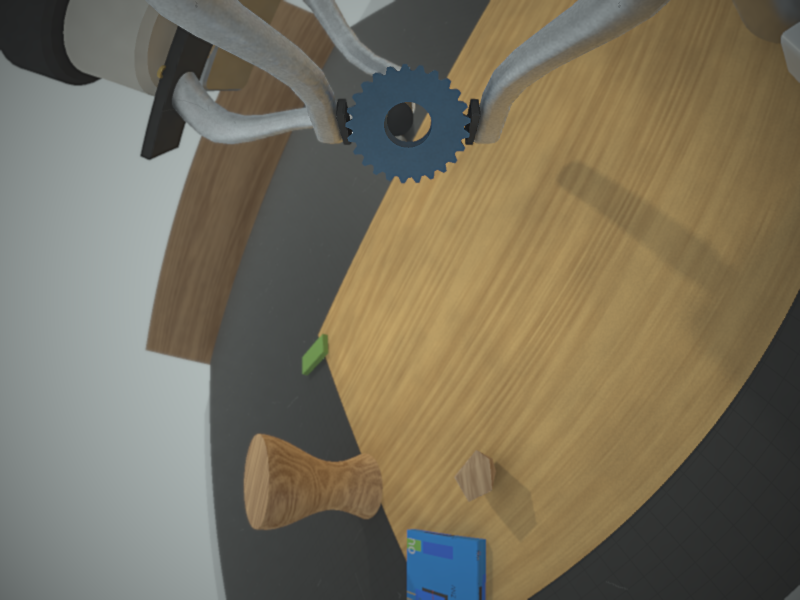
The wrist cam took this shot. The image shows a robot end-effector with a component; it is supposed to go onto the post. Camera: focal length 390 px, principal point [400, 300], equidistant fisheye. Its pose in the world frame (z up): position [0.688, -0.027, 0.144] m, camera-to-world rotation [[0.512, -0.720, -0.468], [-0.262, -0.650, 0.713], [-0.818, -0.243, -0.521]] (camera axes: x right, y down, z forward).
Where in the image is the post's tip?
[394, 118]
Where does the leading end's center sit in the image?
[408, 120]
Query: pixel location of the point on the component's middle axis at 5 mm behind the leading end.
[408, 123]
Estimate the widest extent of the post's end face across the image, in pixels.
39 px
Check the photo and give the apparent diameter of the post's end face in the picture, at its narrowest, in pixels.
37 px
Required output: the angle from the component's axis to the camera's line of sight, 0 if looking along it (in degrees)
7°
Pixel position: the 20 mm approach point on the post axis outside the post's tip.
[391, 125]
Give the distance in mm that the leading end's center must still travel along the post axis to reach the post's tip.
Unclear when looking along the axis: probably 6 to 19 mm. A side view would settle it.
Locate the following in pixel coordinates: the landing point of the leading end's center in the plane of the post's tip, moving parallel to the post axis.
[408, 116]
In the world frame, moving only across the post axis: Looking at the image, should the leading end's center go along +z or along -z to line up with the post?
+z
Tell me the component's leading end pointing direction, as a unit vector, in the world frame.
[0.03, 0.94, -0.34]
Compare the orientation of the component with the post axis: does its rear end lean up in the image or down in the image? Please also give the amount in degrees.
down, 1°
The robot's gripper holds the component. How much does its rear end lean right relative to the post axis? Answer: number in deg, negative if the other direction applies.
-2
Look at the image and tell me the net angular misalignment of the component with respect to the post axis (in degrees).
2°
